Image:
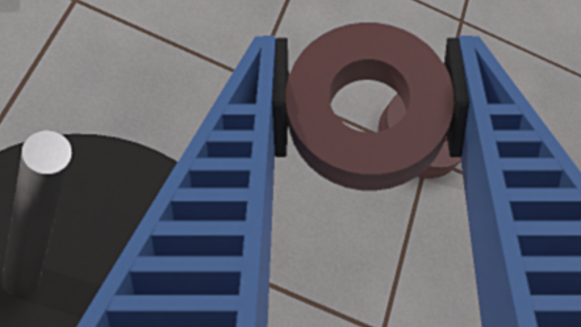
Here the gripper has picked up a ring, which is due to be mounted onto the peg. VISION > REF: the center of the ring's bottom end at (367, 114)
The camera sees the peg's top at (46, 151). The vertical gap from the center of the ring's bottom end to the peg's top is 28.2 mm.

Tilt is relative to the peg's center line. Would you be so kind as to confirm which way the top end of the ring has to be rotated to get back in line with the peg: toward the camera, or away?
Away
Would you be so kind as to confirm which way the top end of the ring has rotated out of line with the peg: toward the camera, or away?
Toward
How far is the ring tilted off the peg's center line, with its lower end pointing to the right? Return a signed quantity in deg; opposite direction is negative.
15
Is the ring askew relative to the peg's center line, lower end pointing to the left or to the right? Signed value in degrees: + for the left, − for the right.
-15
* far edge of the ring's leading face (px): (388, 47)
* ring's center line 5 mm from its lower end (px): (369, 101)
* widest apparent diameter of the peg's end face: 49 px
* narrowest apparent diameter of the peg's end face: 42 px
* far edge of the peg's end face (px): (57, 133)
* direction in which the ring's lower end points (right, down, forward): [0.00, 0.50, 0.87]
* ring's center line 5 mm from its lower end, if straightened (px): (379, 99)
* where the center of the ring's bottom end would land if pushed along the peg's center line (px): (312, 191)
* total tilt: 19°
